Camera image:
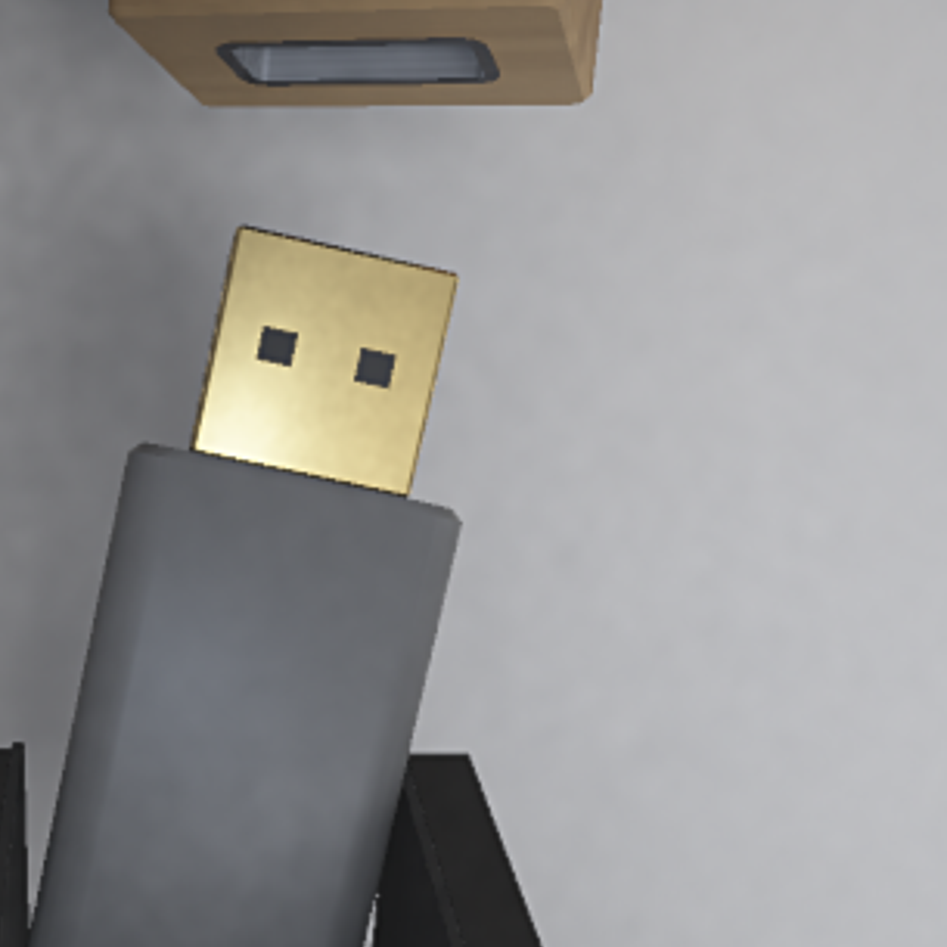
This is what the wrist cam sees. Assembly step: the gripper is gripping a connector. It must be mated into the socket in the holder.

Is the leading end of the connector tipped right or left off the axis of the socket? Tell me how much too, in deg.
7° right
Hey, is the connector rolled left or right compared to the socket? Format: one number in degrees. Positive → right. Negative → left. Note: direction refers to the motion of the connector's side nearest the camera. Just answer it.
22
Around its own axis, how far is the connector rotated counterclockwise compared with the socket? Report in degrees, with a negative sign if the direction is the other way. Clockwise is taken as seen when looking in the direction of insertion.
-22
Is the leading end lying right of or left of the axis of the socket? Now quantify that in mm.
0.3 mm right
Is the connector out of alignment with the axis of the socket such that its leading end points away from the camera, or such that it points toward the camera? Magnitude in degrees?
1° toward
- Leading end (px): [344, 254]
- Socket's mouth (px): [357, 62]
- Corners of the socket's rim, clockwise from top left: [227, 48], [470, 43], [486, 77], [256, 80]
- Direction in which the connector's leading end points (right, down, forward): [0.21, -0.97, -0.12]
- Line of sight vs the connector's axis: 80°
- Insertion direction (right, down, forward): [0.09, -0.99, -0.09]
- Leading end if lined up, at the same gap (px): [338, 253]
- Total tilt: 7°
